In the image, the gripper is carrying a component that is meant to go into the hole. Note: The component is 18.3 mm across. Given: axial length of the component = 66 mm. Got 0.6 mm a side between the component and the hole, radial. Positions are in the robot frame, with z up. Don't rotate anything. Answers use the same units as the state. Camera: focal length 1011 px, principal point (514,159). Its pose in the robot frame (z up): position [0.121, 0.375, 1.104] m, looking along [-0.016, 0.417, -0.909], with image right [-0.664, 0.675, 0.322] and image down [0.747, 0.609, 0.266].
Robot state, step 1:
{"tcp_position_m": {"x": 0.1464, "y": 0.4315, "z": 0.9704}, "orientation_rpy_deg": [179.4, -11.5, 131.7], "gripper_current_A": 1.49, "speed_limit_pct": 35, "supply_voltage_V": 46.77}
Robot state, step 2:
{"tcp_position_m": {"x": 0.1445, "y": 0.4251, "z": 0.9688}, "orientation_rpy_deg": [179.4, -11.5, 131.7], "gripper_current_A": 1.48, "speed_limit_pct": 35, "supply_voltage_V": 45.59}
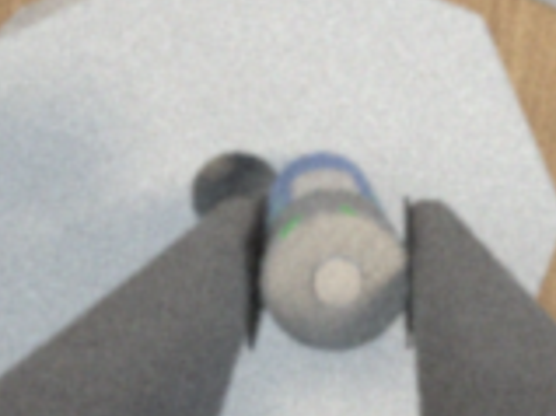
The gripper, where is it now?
{"x": 0.1445, "y": 0.4251, "z": 0.9688}
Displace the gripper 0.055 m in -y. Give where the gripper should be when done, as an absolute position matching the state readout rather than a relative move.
{"x": 0.1445, "y": 0.3701, "z": 0.9688}
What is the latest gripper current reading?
1.48 A
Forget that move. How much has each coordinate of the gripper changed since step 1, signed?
{"x": -0.0019, "y": -0.0064, "z": -0.0016}
